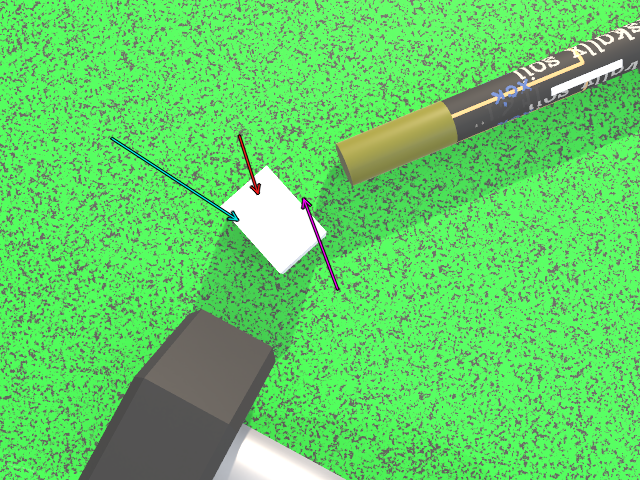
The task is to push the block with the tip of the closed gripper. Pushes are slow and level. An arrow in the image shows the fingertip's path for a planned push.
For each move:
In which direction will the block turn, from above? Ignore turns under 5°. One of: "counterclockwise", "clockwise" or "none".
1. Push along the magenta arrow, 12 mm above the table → counterclockwise
